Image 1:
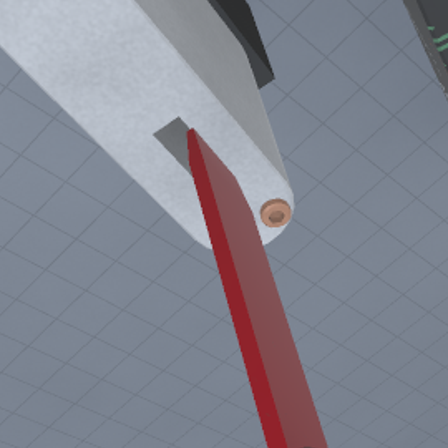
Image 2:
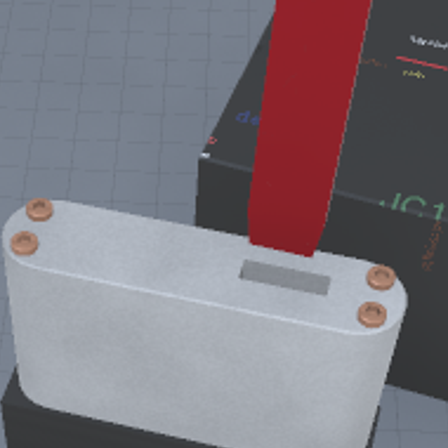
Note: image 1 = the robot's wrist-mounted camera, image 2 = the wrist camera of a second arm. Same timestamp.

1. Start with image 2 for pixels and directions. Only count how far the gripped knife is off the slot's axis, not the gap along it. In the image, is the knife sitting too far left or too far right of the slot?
Left

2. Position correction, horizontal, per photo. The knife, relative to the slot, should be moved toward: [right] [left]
Right

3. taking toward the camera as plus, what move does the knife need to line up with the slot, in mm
+3.4 mm

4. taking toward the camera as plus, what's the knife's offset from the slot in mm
-3.4 mm

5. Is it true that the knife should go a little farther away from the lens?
No
